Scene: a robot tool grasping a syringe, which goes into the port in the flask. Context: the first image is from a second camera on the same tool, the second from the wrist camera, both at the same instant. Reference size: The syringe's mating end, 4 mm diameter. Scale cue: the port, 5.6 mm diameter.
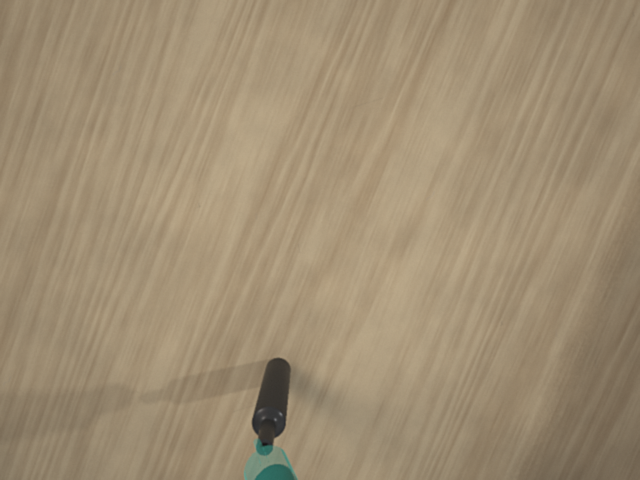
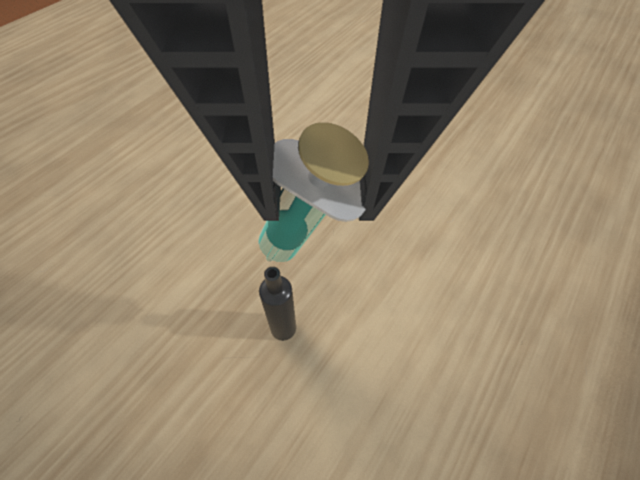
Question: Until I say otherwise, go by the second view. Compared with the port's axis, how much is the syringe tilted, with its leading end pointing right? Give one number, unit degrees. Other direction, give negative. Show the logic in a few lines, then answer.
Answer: Leading end at (269, 258)
50 mm back along its center line: (296, 213)
If it were straight, that would be at (257, 201)
The difference has a component of 36.0 px right
At about 2.37 px/mm, that's 36.0 / 2.37 = 15.2 mm
Its tail end leans asin(15.2 / 50) = 18° that way, so its leading end points left
Final answer: -18
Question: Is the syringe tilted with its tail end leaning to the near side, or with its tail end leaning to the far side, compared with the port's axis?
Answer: near side
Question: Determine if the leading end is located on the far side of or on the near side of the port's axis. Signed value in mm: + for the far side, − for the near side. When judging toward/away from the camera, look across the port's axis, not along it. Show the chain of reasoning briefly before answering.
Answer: The second view: leading end at (269, 258), port at (272, 273)
The first view: leading end at (256, 441), port at (264, 447)
Let g be the gap along the axis, d the offset away from the second view's camera, and s the offset to the right in the second view
s ≈ 0.1 mm
In the second view it looks 8.2 mm out along the axis: 0.46 g + 0.89 d = 8.2
In the first view it looks -2.1 mm out along the axis: 0.57 g - 0.64 d - 0.52 s = -2.1
Solving: g = 4.3 mm, d = 7.0 mm
Final answer: +7.0
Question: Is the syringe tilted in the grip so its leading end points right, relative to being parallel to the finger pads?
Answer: no
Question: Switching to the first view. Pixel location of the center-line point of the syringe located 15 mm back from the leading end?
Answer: (263, 460)
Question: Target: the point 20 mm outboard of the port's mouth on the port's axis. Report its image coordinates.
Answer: (259, 475)
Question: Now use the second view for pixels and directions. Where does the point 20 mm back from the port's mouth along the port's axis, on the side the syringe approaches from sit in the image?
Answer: (268, 255)
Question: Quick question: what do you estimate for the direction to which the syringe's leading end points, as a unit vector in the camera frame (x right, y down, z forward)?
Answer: [-0.33, 0.43, 0.84]
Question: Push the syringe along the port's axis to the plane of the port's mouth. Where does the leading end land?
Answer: (269, 262)
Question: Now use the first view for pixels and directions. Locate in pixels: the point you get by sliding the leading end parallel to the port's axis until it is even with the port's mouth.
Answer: (257, 436)
